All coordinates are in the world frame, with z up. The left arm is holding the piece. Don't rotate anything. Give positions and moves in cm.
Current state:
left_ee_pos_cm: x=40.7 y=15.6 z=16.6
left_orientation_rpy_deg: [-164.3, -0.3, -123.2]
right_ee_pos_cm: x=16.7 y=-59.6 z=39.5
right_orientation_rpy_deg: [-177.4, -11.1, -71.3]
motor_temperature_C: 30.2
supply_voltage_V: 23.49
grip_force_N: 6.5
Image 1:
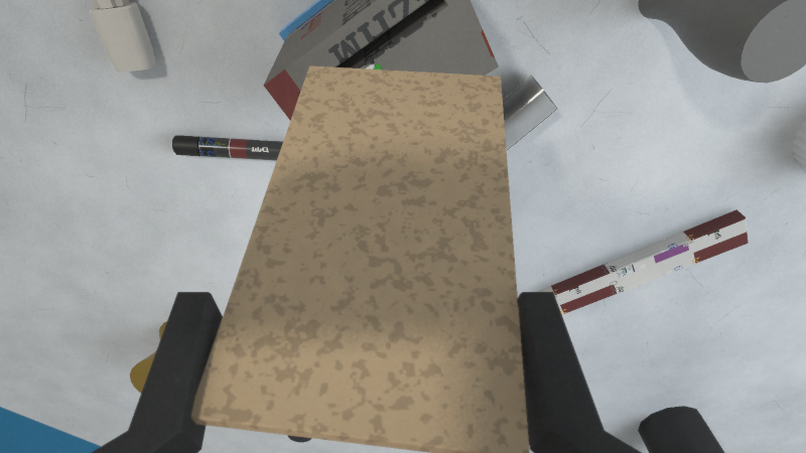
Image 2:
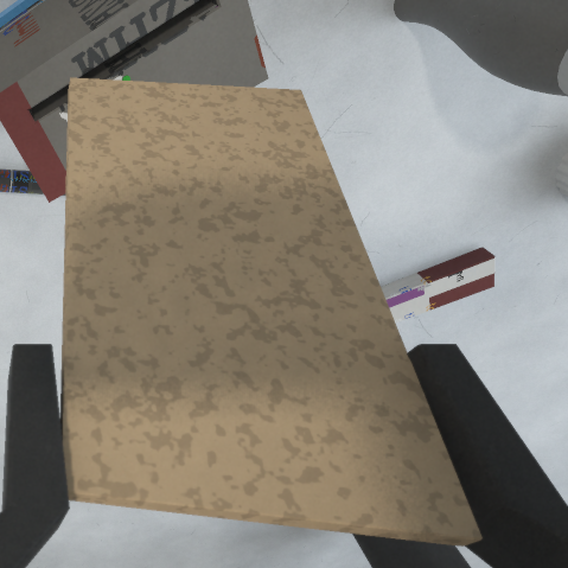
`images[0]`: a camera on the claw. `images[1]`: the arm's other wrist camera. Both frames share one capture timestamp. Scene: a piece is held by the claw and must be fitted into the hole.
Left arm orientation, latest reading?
[-164.3, -0.3, -123.2]
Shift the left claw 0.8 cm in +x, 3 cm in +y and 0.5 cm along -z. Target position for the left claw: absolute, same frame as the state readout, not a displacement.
x=41.5 y=18.6 z=16.1
